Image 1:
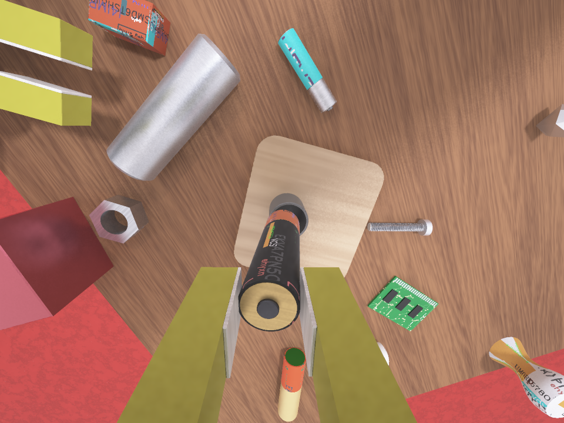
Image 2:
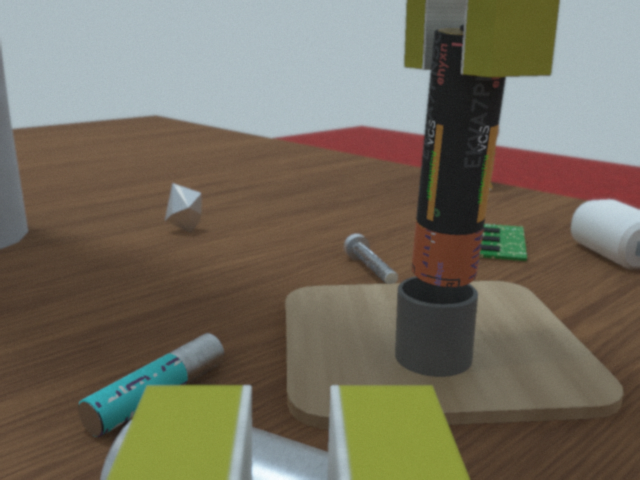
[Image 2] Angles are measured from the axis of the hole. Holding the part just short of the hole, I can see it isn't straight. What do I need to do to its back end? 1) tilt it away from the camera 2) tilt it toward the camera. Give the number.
1

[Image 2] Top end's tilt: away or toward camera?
toward

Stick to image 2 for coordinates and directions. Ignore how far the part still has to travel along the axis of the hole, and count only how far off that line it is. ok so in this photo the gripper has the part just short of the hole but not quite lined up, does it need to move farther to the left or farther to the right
farther to the left

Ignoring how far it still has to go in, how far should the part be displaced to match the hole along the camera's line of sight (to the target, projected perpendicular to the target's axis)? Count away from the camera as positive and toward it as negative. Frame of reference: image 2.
+3.4 mm

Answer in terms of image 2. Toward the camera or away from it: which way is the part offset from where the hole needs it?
Toward

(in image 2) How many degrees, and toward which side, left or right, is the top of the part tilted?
3 degrees, right

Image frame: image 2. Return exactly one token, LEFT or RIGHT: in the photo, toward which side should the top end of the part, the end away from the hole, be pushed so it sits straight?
LEFT

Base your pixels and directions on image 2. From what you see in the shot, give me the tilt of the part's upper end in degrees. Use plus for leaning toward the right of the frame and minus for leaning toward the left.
3°
